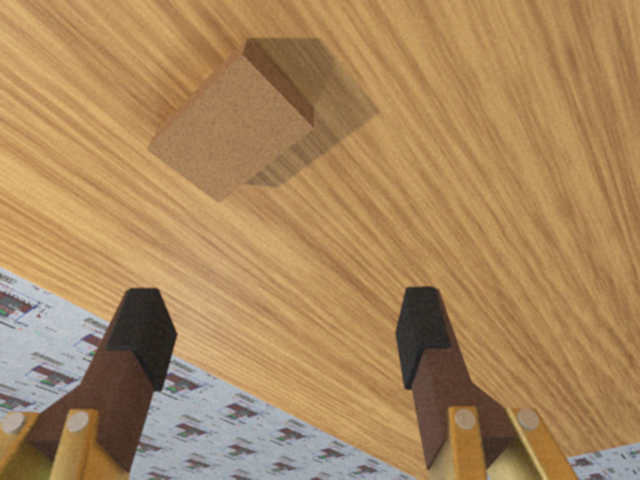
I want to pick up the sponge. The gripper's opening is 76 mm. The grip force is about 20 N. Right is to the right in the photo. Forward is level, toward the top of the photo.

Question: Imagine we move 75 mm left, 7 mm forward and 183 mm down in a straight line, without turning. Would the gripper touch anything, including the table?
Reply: Yes
